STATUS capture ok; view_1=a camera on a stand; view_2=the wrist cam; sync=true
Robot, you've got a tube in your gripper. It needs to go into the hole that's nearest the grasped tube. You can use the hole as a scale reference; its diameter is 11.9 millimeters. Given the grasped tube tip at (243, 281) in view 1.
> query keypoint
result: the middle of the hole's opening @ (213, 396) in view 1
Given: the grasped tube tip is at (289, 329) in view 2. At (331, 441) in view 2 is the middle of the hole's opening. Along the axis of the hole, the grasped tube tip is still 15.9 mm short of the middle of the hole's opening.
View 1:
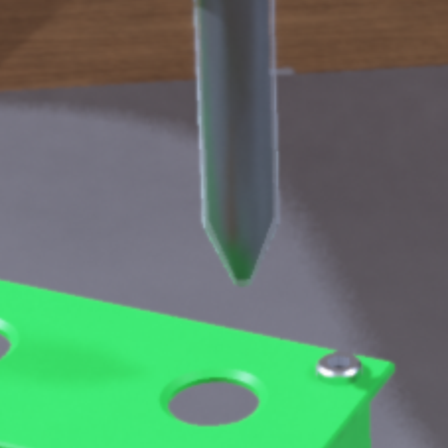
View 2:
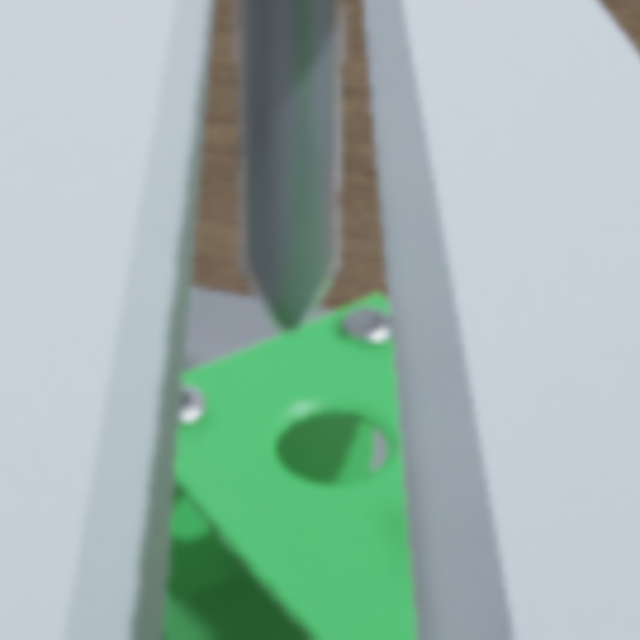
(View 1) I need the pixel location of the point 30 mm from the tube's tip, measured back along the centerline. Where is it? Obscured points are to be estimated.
(236, 66)
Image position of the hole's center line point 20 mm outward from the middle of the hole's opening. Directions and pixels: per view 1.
(208, 260)
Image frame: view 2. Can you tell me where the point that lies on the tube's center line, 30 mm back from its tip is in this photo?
(289, 83)
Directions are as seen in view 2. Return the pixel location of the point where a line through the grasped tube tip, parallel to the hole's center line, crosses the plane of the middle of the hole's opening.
(289, 436)
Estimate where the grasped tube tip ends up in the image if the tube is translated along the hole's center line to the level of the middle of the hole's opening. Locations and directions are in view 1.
(246, 389)
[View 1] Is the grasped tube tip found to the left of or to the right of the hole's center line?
right
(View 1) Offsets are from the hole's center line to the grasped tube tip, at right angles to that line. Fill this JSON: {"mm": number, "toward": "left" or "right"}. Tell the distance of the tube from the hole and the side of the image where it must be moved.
{"mm": 4, "toward": "left"}
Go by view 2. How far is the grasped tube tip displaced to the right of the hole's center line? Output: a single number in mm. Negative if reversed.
-4
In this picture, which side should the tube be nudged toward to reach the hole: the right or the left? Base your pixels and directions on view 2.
It should be nudged toward the right.
